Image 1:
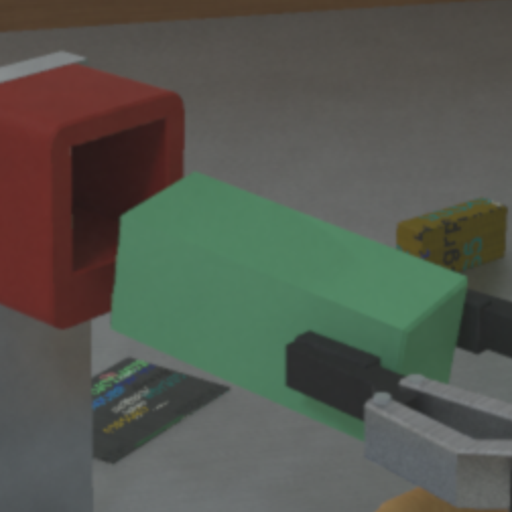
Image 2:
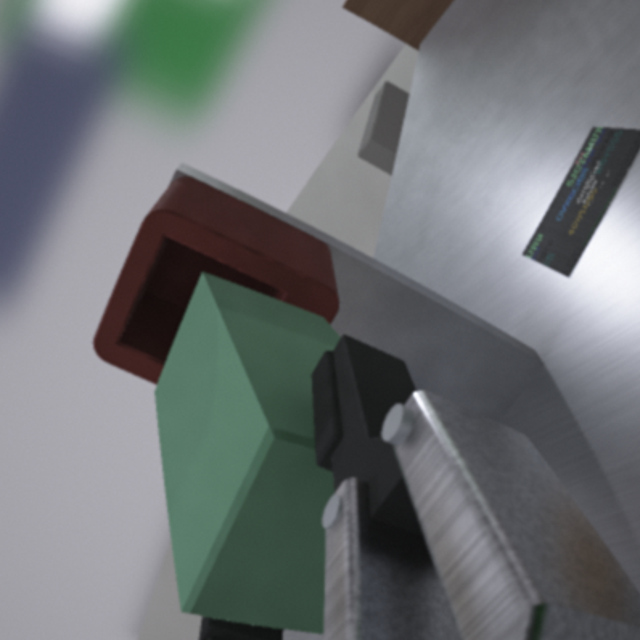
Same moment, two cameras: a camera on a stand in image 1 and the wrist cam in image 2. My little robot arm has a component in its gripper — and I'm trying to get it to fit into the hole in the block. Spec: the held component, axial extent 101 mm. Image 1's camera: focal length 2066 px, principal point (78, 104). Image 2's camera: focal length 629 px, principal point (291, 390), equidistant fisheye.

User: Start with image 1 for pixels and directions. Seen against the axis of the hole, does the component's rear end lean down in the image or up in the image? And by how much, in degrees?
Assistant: Down, 2°

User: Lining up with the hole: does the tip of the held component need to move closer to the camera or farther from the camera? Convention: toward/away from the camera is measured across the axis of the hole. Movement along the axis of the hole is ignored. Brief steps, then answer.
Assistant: Image 1: tip at (150, 248), hole at (121, 195)
Image 2: tip at (237, 352), hole at (198, 318)
Let g be the gap along the axis, d the offset away from image 1's camera, and s the offset downward in image 1
s ≈ 13.1 mm
In image 1 it looks 14.4 mm out along the axis: 0.74 g + 0.68 d - 0.01 s = 14.4
In image 2 it looks 6.8 mm out along the axis: 0.45 g - 0.71 d + 0.54 s = 6.8
Solving: g = 12.2 mm, d = 8.1 mm
=> Closer

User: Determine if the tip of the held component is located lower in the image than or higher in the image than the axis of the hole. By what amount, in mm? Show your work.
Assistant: Tip at (150, 248), hole at (121, 195)
Gap along the axis ≈ 12.2 mm
Pushed straight in, it lands at (124, 238)
Its miss has a component of 40.0 px down in the image
Scale that way ≈ 3.04 px/mm
Offset = 40.0 / 3.04 = 13.2 mm
=> Lower, 13.2 mm

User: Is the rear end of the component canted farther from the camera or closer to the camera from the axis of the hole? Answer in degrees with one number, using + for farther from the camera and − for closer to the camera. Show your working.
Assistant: If it were straight, the component would be seen about 49° from end-on
It's seen about 63° from end-on
Its rear end leans 63 - 49 = 14° farther from the camera, so its tip points closer to the camera
=> +14

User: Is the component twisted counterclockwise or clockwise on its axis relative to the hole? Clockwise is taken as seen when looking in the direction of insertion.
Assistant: Counterclockwise
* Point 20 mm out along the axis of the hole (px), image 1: (165, 210)
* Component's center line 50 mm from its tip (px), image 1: (282, 303)
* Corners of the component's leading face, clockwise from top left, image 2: (204, 275), (317, 318), (268, 421), (158, 387)
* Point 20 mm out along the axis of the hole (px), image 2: (189, 346)
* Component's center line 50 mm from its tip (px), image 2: (269, 425)
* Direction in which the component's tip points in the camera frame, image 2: [-0.24, -0.42, 0.88]
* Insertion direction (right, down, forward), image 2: [0.00, -0.53, 0.85]
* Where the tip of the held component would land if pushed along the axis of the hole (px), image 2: (240, 335)
